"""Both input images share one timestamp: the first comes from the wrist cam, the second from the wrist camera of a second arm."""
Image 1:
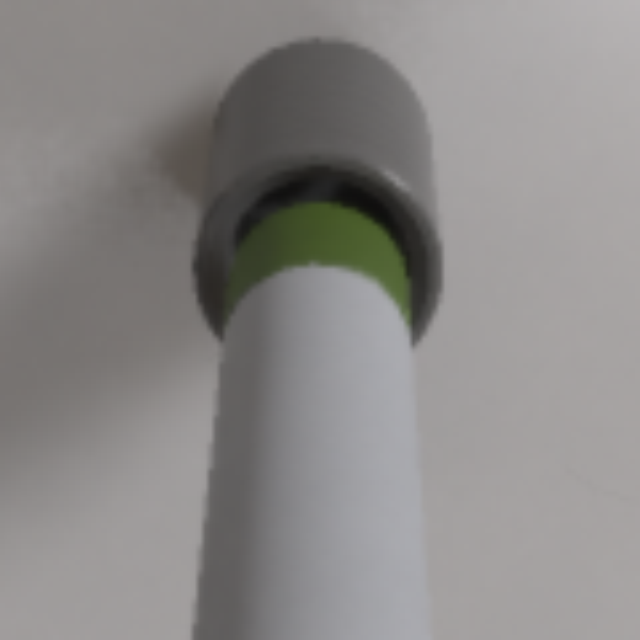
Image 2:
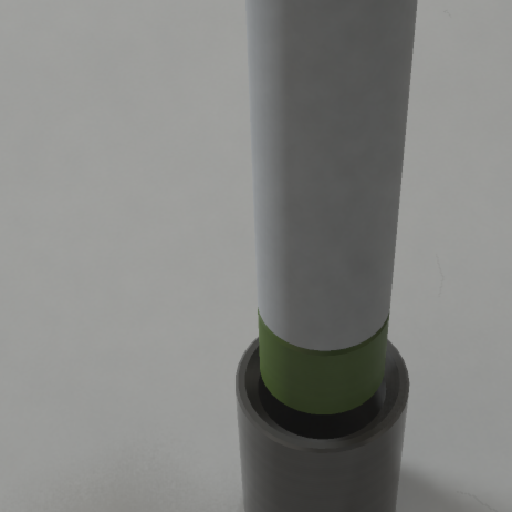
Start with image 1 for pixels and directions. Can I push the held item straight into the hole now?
Yes. It's lined up and straight, so slide it straight in.
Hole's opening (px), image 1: x=318, y=277
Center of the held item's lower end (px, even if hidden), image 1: x=318, y=286
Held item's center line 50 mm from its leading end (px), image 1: x=312, y=602
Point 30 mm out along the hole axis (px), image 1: x=314, y=442
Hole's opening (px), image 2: x=322, y=378
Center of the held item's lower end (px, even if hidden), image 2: x=322, y=368
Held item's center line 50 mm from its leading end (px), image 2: x=330, y=46
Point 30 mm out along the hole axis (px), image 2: x=325, y=212
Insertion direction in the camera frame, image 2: [0.01, 0.70, 0.72]
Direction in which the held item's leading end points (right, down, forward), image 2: [0.01, 0.70, 0.72]
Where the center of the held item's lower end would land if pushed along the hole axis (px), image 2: x=321, y=378
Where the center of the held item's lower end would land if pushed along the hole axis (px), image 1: x=318, y=276

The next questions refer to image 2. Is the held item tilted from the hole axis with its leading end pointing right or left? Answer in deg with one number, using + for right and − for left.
0
